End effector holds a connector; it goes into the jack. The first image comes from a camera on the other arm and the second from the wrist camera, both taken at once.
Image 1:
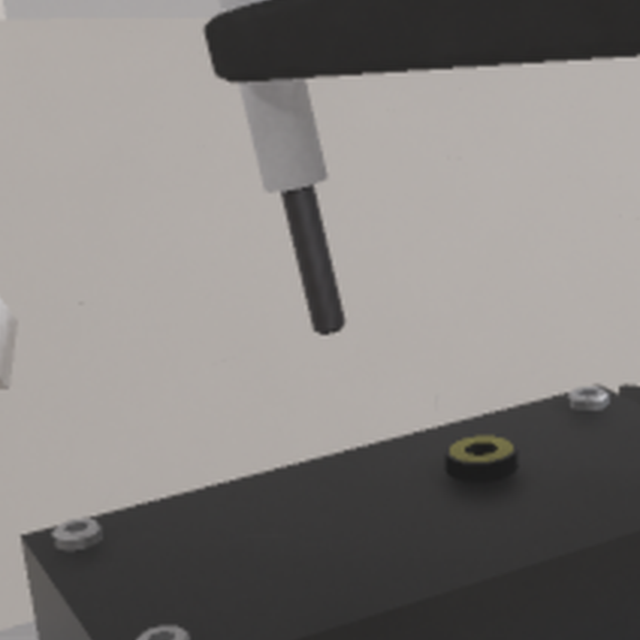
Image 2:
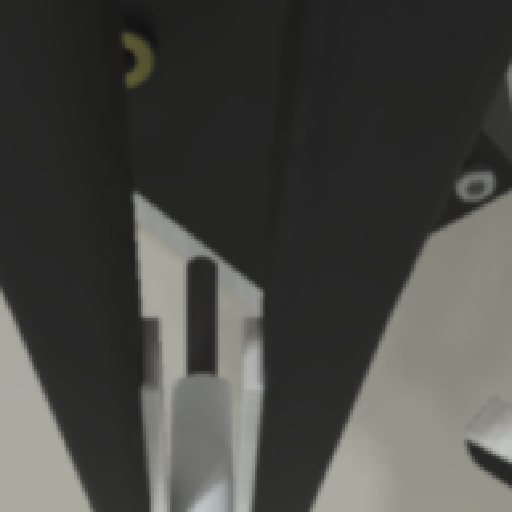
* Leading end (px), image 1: (330, 331)
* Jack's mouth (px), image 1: (481, 449)
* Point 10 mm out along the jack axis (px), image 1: (476, 375)
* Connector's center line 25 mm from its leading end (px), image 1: (282, 124)
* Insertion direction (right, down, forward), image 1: [0.05, 0.93, 0.35]
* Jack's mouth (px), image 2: (119, 60)
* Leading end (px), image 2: (201, 261)
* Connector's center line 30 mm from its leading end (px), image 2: (201, 479)
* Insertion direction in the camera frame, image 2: [-0.02, -0.87, 0.49]
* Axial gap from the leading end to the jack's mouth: 18.9 mm
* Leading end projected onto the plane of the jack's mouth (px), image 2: (198, 153)
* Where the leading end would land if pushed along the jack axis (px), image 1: (344, 476)
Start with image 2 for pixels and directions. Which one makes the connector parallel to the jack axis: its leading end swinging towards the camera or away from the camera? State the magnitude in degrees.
Away, 9°
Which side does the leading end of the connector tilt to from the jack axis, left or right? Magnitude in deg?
Right, 1°
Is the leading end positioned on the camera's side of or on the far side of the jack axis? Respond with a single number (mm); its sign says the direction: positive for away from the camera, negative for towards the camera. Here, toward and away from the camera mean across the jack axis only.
15.1
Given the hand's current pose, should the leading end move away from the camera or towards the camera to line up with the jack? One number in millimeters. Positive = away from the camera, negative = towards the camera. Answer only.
-15.1
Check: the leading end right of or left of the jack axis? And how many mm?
Right, 9.9 mm
